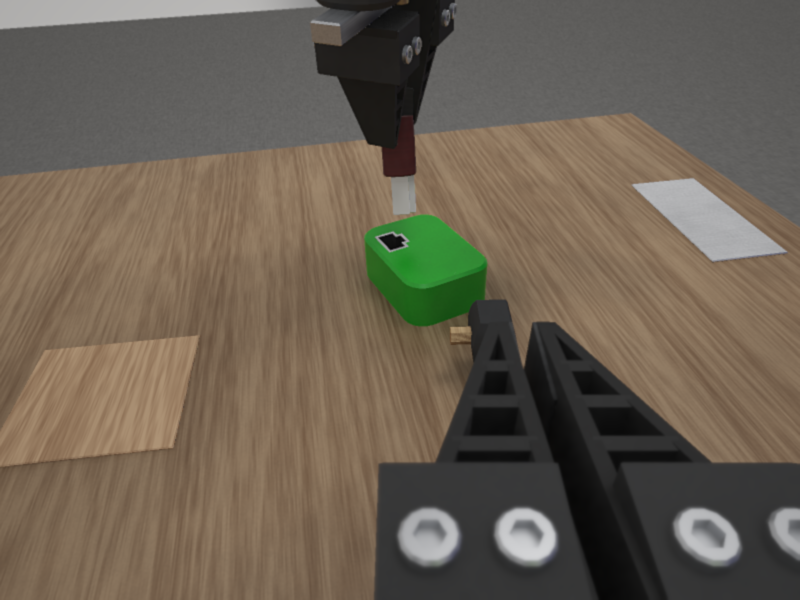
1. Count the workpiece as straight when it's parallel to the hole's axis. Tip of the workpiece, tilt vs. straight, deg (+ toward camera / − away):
17°
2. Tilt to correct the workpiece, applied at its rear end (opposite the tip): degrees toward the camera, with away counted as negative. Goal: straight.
17°
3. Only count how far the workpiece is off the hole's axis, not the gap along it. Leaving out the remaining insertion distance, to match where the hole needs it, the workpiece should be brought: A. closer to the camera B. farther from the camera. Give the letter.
A
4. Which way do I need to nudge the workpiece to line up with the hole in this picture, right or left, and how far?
Left, 5 mm
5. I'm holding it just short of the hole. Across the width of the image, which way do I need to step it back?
To the left.
